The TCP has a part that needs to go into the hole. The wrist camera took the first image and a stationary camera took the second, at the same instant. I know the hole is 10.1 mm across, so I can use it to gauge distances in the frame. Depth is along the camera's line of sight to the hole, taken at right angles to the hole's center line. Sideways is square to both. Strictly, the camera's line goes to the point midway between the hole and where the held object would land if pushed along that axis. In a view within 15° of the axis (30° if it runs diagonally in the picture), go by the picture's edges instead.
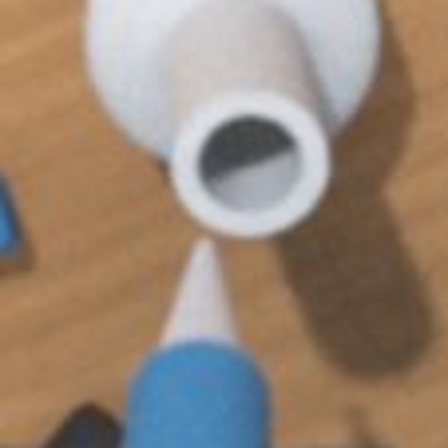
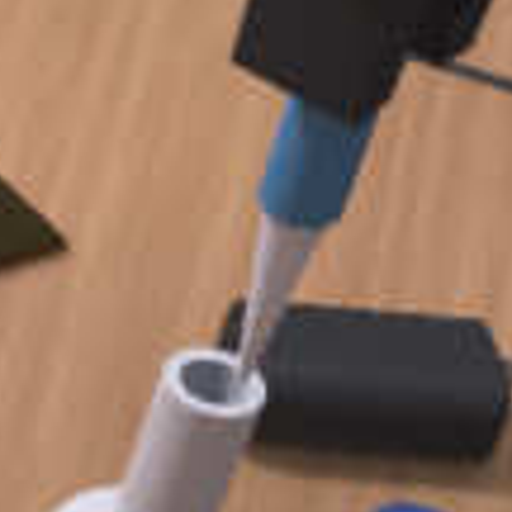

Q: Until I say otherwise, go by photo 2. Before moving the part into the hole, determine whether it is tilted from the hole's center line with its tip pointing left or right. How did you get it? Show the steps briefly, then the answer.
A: Tip at [242, 376]
30 mm back along its center line: [298, 210]
If it were straight, that would be at [306, 207]
The difference has a component of 7.1 px left
At about 7.9 px/mm, that's 7.1 / 7.9 = 0.9 mm
Its rear end leans asin(0.9 / 30) = 2° that way, so its tip points right
So: right
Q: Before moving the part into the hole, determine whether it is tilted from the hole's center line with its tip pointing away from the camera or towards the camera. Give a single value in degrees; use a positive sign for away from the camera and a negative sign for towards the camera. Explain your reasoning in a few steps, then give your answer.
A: If it were straight, the part would be seen about 52° from end-on
It's seen about 50° from end-on
Its rear end leans 52 - 50 = 2° towards the camera, so its tip points away from the camera
So: +2
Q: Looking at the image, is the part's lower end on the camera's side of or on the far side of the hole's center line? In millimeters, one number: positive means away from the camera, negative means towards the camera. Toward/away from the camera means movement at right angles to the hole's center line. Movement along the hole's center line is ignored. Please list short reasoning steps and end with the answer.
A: Photo 2: tip at [242, 376], hole at [214, 382]
Photo 1: tip at [204, 248], hole at [249, 164]
Let g be the gap along the axis, d the offset away from photo 2's camera, and s the offset to the right in photo 2
s ≈ 3.4 mm
In photo 2 it looks 1.9 mm out along the axis: 0.79 g + 0.62 d = 1.9
In photo 1 it looks -5.1 mm across the axis (right is positive): 0.97 d + 0.25 s = -5.1
Solving: g = 7.2 mm, d = -6.1 mm
So: -6.1
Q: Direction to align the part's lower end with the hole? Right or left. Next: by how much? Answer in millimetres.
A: left, 3.4 mm
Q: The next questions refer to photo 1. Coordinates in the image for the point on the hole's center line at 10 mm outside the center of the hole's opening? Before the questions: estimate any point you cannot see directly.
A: [255, 204]
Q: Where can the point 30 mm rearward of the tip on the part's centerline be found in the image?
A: [199, 394]
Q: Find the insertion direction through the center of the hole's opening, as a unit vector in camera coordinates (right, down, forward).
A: [-0.02, -0.30, 0.95]
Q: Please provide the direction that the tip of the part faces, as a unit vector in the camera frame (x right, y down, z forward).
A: [0.02, -0.29, 0.96]
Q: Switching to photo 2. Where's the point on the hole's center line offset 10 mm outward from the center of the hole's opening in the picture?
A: [233, 329]
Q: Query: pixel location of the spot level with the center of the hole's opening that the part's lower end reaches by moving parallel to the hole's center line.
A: [227, 414]
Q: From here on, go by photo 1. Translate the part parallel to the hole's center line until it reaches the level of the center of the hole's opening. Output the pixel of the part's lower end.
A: [202, 217]
